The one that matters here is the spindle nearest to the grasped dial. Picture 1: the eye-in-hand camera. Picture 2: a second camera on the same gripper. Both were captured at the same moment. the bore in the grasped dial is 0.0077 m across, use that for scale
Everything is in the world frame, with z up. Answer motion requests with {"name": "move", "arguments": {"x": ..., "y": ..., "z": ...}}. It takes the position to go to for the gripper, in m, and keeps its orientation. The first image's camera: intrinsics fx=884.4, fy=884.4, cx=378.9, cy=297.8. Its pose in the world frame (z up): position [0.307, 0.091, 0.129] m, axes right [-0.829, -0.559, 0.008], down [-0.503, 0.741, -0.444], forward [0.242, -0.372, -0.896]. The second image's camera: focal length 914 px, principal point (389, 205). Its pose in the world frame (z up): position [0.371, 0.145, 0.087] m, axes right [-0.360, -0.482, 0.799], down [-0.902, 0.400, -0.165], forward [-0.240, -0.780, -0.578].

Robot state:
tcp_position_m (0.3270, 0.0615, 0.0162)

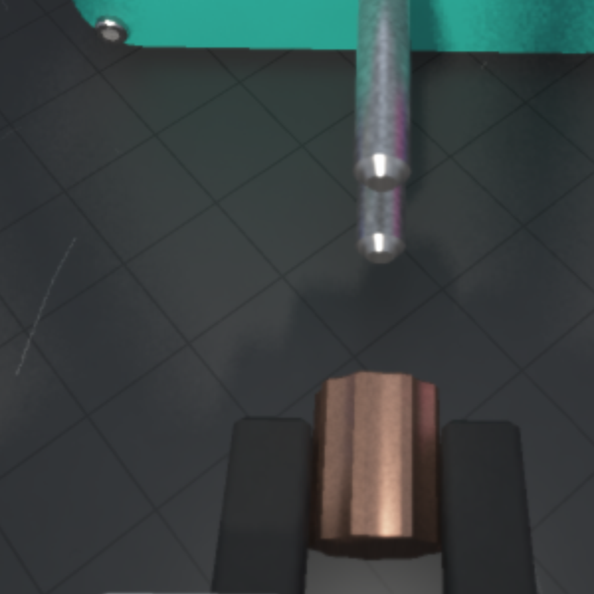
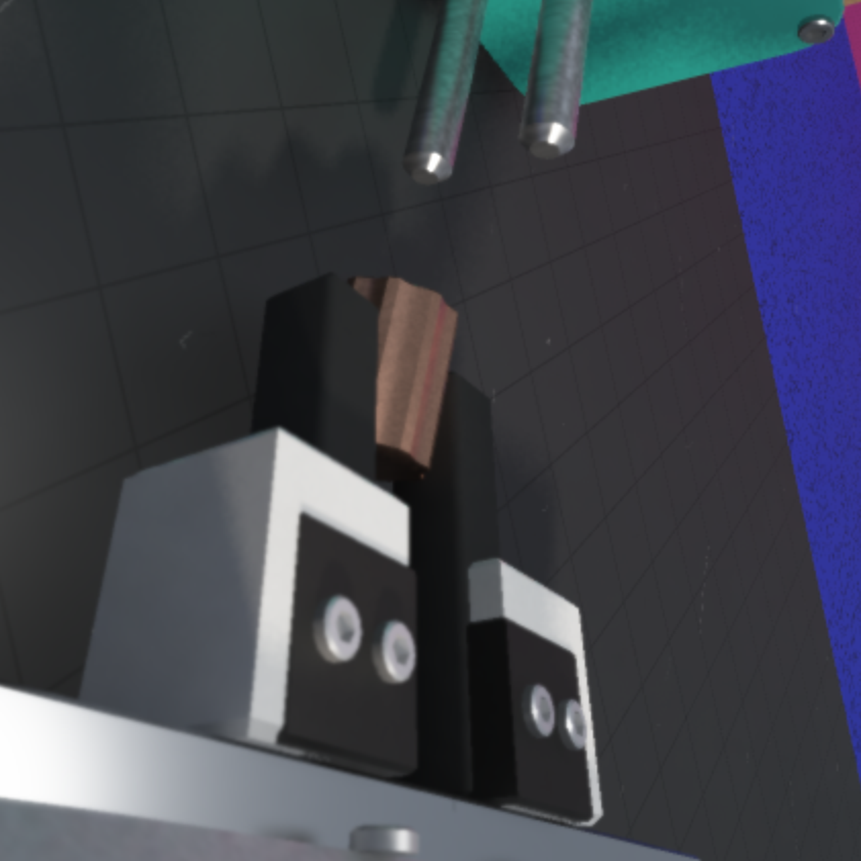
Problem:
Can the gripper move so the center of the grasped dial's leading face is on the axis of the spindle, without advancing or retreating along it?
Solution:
{"name": "move", "arguments": {"x": 0.3270, "y": 0.0615, "z": 0.0162}}
